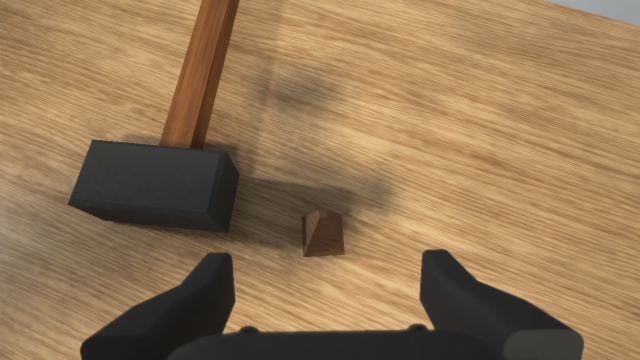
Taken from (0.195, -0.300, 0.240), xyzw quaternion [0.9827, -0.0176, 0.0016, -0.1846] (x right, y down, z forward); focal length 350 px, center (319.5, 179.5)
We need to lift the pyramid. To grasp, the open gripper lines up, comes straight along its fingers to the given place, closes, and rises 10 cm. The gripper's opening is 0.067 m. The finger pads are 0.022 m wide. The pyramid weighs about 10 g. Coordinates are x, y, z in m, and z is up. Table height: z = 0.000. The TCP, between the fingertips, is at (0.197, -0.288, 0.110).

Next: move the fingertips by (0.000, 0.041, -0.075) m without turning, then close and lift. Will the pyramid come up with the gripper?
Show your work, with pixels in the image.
Open fingertips: (266, 221) and (378, 219)
Their height above the table: 0.036 m
Way in: clear.
The fingers overlap it by 0.018 m from their tips.
Width at the pads: 0.013 m
Once gripped, the pads press on it about 15° from head-on.
Weight: about 10 g
Center of mass: (322, 230)
The pads can hold that.
Answer: Yes.
